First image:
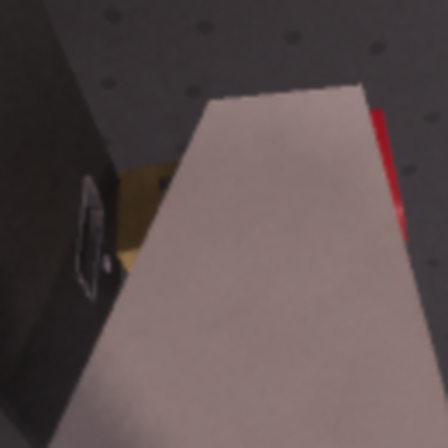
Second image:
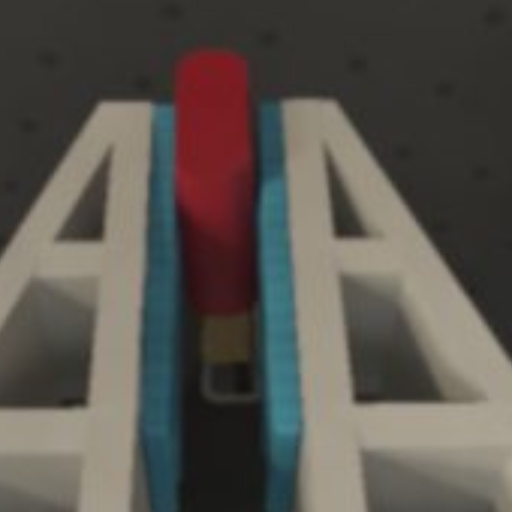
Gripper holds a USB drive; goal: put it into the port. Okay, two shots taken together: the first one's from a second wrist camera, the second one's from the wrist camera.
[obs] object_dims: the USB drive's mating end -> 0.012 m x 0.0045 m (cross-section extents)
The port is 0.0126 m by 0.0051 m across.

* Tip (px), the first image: (123, 221)
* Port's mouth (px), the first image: (90, 236)
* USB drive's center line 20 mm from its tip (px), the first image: (295, 190)
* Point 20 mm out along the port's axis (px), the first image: (263, 212)
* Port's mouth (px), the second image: (233, 345)
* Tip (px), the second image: (227, 318)
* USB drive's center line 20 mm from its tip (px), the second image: (218, 195)
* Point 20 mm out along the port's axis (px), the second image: (234, 231)
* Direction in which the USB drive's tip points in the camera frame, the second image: [0.04, 0.70, 0.71]
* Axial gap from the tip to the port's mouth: 4.1 mm
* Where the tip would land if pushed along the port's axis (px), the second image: (227, 339)
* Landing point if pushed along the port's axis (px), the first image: (88, 226)
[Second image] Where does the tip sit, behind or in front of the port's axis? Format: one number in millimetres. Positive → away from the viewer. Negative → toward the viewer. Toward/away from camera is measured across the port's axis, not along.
+0.9
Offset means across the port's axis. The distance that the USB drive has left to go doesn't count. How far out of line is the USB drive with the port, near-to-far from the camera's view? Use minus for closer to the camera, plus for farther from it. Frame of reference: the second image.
+0.9 mm
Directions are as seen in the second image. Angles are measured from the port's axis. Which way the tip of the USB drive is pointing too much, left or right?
It points too much to the right.
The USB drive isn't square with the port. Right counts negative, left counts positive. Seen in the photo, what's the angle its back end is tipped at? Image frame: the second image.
2.5°
